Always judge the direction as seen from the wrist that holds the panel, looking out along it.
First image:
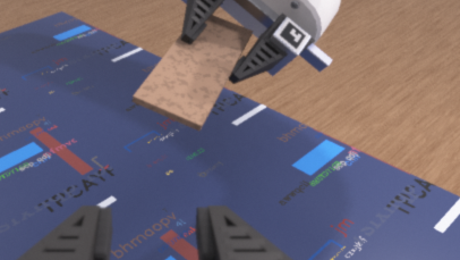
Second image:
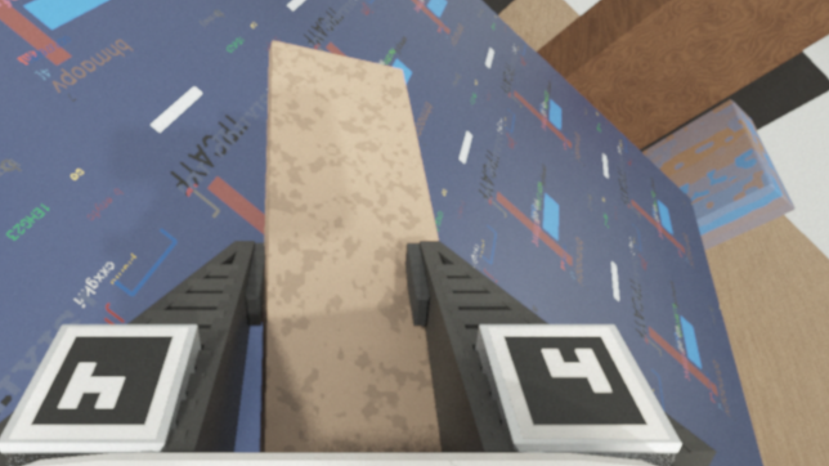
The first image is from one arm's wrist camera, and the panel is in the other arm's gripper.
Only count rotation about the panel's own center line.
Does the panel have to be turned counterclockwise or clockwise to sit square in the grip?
Counterclockwise
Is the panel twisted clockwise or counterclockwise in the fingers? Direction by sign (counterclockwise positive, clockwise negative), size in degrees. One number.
-18
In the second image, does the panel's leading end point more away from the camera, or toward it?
Away
